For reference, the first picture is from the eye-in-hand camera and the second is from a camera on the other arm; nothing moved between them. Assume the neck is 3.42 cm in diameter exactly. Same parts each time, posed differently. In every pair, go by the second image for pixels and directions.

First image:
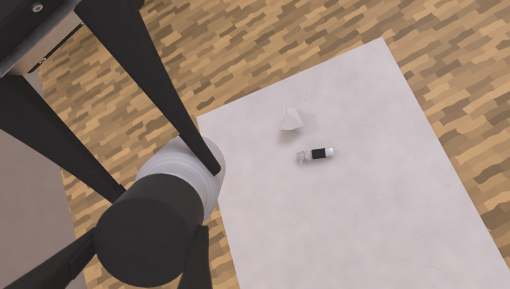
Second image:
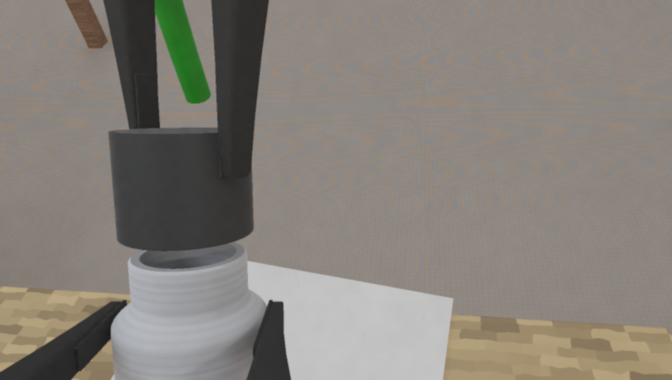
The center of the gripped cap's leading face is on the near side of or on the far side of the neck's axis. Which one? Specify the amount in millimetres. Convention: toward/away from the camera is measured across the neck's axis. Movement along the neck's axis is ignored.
0 mm
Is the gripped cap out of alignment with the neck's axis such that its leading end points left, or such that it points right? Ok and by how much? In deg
0°
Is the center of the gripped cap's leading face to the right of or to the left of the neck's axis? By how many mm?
0 mm
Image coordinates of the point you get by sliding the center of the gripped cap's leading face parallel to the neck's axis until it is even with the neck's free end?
[189, 253]

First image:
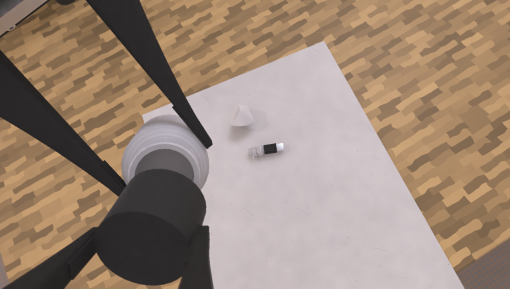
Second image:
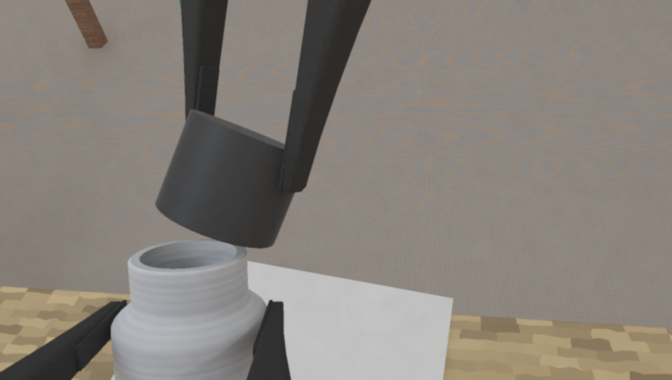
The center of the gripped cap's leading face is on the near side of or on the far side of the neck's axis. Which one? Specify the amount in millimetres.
Far side, 6 mm
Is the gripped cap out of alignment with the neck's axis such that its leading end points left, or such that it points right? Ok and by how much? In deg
Left, 23°
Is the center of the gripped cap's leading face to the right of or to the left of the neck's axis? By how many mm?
Right, 9 mm
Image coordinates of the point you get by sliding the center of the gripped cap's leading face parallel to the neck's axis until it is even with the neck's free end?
[217, 245]

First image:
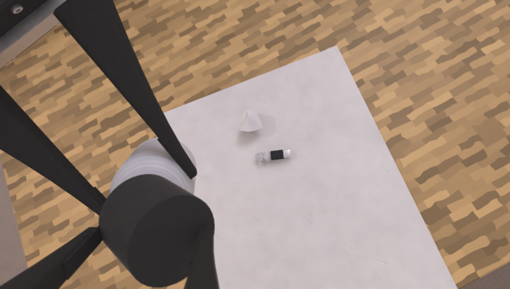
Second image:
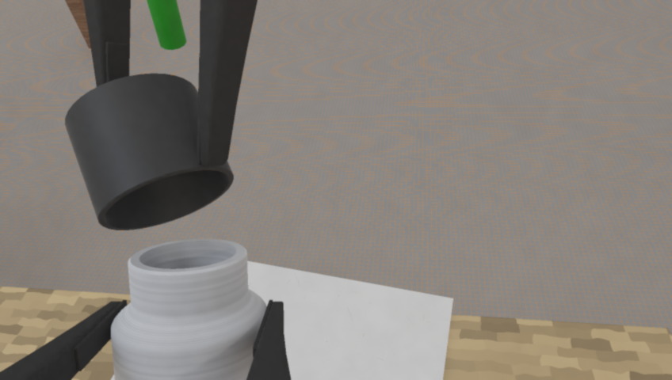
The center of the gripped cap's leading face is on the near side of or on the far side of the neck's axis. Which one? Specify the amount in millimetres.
Near side, 2 mm
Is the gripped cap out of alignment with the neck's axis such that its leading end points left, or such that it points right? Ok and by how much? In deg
Right, 16°
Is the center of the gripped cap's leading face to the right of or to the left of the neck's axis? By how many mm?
Left, 4 mm
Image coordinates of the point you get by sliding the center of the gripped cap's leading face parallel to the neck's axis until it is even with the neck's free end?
[173, 256]
